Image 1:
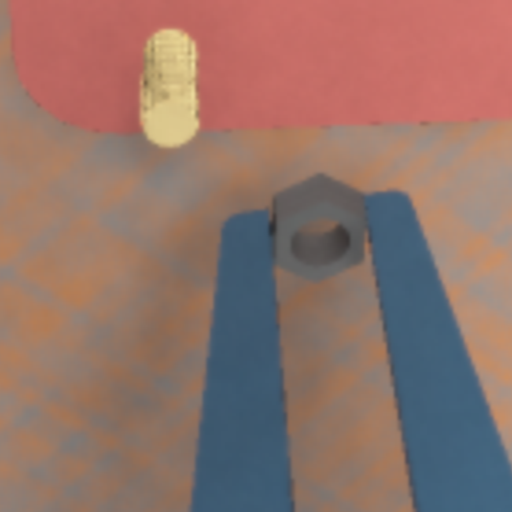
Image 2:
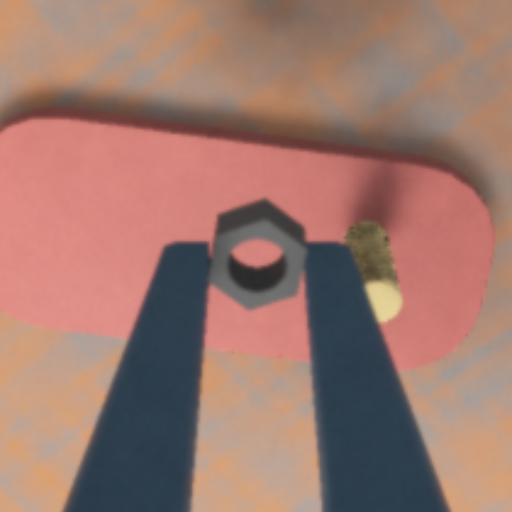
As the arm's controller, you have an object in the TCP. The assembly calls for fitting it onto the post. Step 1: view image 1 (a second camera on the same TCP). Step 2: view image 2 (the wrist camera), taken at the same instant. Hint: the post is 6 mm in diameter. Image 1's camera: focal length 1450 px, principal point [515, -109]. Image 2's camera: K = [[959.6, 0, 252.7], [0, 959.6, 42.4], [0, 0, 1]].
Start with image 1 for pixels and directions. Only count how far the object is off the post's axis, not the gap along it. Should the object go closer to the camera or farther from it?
Closer
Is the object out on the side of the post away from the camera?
Yes
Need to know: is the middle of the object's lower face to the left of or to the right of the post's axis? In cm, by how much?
Right, 1.46 cm
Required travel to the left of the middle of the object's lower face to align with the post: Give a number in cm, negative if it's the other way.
1.46
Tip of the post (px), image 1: [170, 125]
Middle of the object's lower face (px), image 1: [316, 211]
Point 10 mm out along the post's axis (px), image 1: [170, 184]
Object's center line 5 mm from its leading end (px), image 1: [320, 242]
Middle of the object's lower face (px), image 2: [257, 241]
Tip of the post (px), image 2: [377, 302]
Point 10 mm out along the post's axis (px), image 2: [387, 355]
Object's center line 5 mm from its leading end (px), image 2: [257, 265]
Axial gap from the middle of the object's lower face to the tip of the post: 0.48 cm
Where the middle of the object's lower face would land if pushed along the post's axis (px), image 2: [257, 220]
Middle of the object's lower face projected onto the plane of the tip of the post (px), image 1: [312, 184]
